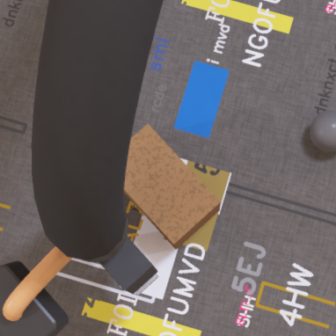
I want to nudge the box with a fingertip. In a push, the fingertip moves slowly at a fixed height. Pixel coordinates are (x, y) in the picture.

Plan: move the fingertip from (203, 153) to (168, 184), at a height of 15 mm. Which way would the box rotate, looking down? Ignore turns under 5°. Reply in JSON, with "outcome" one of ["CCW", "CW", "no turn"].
{"outcome": "no turn"}
